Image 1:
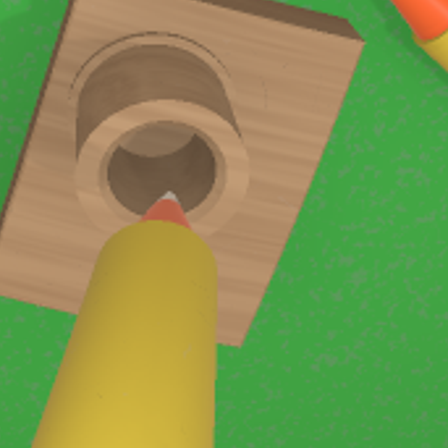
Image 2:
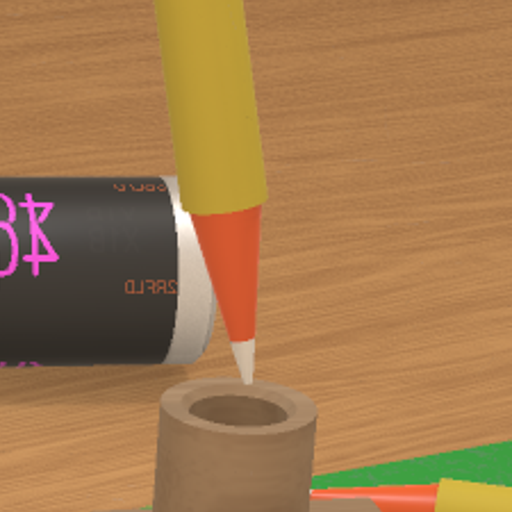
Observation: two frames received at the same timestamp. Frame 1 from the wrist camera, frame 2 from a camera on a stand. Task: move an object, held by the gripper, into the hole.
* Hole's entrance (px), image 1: (162, 177)
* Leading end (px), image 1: (169, 196)
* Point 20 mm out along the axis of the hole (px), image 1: (171, 229)
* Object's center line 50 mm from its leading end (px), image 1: (150, 306)
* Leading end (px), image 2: (248, 383)
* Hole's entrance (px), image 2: (238, 405)
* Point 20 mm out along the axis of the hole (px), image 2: (246, 313)
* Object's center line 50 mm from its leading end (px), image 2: (217, 147)
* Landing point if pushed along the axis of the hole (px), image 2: (246, 406)
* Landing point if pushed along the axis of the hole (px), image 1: (167, 183)
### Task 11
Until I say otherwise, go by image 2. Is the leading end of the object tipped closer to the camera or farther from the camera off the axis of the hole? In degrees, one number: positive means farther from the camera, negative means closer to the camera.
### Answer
-3.9
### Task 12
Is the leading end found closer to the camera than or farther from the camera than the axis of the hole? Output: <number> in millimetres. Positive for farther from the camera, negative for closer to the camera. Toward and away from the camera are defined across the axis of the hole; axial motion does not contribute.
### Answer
-0.6
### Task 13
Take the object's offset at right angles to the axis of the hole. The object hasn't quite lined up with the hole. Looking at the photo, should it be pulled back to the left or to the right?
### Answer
It should be pulled back to the left.
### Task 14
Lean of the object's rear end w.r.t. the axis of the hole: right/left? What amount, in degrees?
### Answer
Left, 11.6°
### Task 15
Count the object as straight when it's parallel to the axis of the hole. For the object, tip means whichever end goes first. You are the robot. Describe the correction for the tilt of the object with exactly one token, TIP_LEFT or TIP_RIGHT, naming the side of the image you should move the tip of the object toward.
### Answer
TIP_LEFT
